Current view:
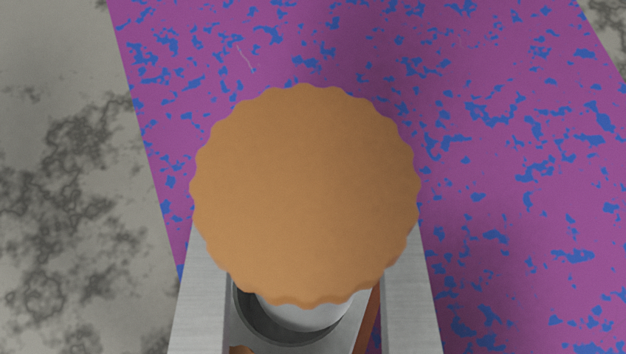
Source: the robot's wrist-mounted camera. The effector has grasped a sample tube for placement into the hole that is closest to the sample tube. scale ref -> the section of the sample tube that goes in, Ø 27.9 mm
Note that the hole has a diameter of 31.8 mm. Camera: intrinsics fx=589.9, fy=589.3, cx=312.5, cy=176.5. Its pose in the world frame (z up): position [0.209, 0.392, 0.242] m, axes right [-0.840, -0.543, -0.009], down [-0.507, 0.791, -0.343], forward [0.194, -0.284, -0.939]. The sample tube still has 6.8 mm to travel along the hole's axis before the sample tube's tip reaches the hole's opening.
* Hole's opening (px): (291, 286)
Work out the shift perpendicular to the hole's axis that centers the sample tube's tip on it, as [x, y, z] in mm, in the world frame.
[3.3, 2.5, 0.0]
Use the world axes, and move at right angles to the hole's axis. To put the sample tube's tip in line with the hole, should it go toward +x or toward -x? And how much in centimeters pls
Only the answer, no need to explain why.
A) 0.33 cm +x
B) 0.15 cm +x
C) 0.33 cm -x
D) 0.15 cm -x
A
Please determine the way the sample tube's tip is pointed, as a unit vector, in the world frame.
[0.02, 0.01, -1.00]
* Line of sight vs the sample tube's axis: 10°
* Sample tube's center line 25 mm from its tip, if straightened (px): (303, 262)
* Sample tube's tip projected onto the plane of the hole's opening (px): (306, 285)
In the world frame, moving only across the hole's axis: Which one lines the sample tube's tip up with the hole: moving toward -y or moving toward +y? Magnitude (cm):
0.25 cm +y
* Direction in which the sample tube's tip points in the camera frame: [-0.01, 0.35, 0.94]
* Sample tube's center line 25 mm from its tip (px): (305, 261)
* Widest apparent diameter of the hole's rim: 111 px
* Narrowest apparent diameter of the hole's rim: 109 px
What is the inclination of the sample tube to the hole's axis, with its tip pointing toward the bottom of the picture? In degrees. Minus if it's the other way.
0
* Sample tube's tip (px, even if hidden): (305, 280)
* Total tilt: 1°
